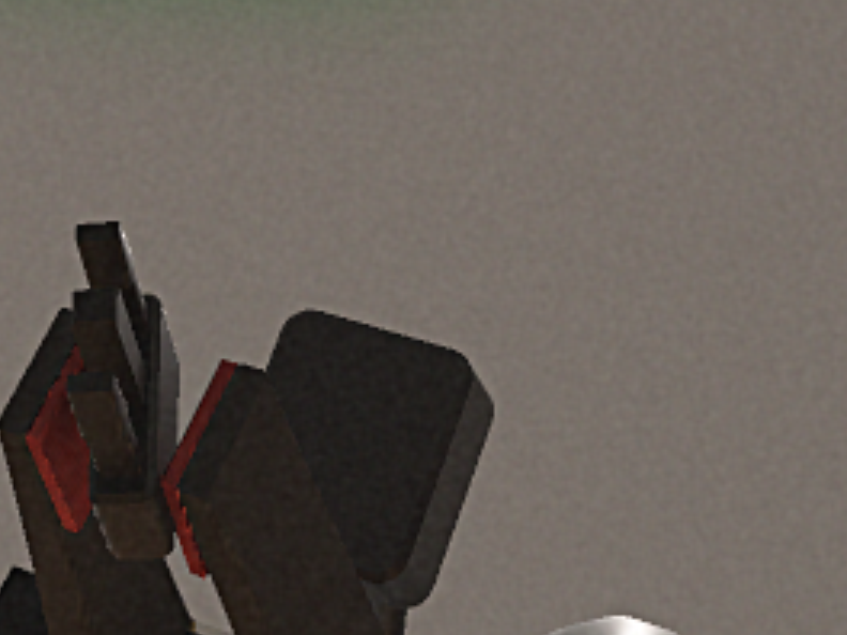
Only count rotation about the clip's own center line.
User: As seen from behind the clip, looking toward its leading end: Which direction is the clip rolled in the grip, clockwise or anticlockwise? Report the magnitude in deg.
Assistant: clockwise, 24°
